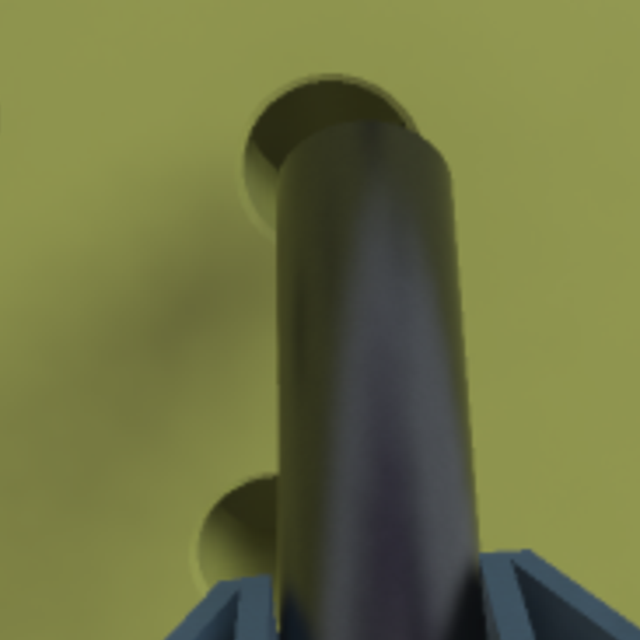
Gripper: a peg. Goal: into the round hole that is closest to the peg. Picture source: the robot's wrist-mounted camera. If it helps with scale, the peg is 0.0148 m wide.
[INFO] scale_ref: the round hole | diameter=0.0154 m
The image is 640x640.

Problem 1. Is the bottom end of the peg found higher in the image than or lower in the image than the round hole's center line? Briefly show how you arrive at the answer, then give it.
Tip at (364, 190), round hole at (330, 169)
Gap along the axis ≈ 10.3 mm
Pushed straight in, it lands at (360, 159)
Its miss has a component of 9.4 px toward the top of the picture
Scale that way ≈ 11.18 px/mm
Offset = 9.4 / 11.18 = 0.8 mm
Answer: Higher
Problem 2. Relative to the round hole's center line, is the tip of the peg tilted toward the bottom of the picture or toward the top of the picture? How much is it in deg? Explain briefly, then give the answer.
Tip at (364, 190)
30 mm back along its center line: (375, 453)
If it were straight, that would be at (380, 299)
The difference has a component of 168.0 px toward the bottom of the picture
At about 12.79 px/mm, that's 168.0 / 12.79 = 13.1 mm
Its back end leans asin(13.1 / 30) = 26° that way, so its tip points toward the top of the picture
Answer: Up, 26 degrees
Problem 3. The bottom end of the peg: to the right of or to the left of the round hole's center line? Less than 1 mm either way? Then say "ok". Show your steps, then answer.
Tip at (364, 190), round hole at (330, 169)
Gap along the axis ≈ 10.3 mm
Pushed straight in, it lands at (360, 159)
Its miss has a component of 30.0 px to the right
Scale that way ≈ 11.39 px/mm
Offset = 30.0 / 11.39 = 2.6 mm
Answer: Right
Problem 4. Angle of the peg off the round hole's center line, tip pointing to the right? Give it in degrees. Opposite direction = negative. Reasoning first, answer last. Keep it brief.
Tip at (364, 190)
30 mm back along its center line: (375, 453)
If it were straight, that would be at (380, 299)
The difference has a component of 5.9 px to the left
At about 13.53 px/mm, that's 5.9 / 13.53 = 0.4 mm
Its back end leans asin(0.4 / 30) = 1° that way, so its tip points to the right
Answer: +1
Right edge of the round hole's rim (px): (417, 167)
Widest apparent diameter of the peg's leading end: 176 px
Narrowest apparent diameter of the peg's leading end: 134 px
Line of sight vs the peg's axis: 41 degrees
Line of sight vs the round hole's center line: 15 degrees
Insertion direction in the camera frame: [-0.08, -0.40, 0.91]
